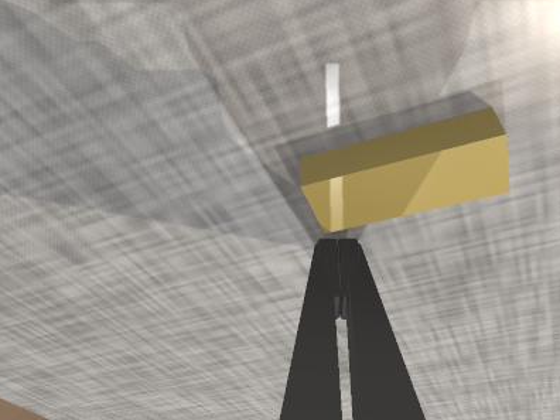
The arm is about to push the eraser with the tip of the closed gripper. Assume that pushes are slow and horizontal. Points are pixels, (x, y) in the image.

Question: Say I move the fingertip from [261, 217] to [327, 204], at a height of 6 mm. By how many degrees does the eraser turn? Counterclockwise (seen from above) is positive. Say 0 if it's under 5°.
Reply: 0
